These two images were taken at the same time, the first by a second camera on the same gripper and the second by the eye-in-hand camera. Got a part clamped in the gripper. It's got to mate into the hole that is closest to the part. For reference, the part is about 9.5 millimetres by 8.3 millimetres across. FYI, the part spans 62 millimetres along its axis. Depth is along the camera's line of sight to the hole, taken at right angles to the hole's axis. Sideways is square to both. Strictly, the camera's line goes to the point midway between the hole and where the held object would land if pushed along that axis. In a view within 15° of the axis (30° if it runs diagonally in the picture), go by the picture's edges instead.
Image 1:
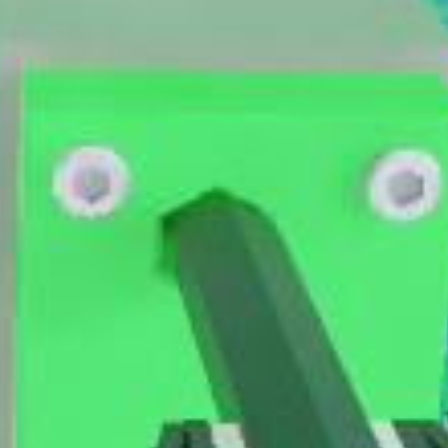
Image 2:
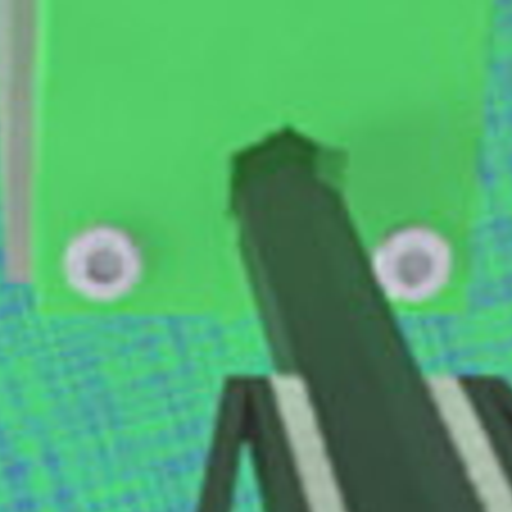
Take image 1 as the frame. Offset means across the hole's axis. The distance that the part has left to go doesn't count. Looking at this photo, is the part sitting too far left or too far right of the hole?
It's sitting too far right.
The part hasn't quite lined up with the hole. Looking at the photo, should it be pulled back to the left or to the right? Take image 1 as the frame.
It should be pulled back to the left.
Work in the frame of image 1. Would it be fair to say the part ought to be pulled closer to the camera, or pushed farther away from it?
pushed
